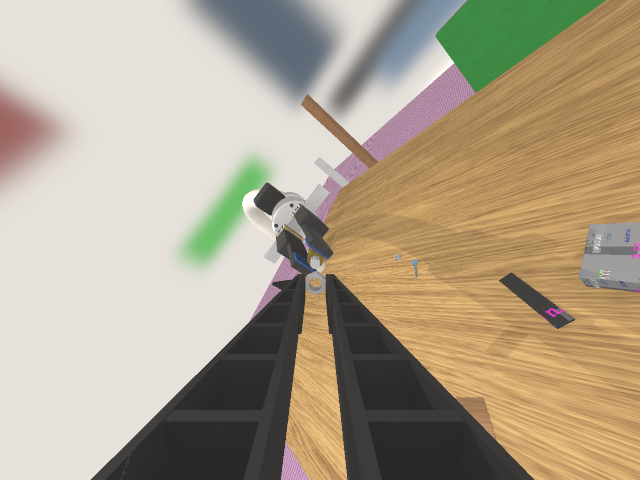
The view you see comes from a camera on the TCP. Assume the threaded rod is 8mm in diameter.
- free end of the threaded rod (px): [315, 264]
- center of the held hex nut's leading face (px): [315, 280]
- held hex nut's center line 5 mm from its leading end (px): [315, 283]
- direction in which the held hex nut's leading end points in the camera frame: [0.02, -0.14, 0.99]
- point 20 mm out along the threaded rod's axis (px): [314, 272]
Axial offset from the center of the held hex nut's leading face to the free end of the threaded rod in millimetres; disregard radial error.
Can't tell exactly at this size: probably 16 to 34 mm. A closer look would help.
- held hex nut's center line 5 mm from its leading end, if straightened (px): [315, 283]
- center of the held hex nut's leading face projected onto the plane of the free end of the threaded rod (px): [315, 270]
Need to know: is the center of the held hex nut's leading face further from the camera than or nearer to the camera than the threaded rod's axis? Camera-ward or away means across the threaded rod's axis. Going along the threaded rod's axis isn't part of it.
further
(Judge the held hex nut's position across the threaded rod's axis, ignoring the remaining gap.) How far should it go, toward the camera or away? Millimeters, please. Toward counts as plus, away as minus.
+5.1 mm
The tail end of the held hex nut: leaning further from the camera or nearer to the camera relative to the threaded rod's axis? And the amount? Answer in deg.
Hard to tell from this view: probably between 12° nearer and 17° further. A closer look or another angle would help.
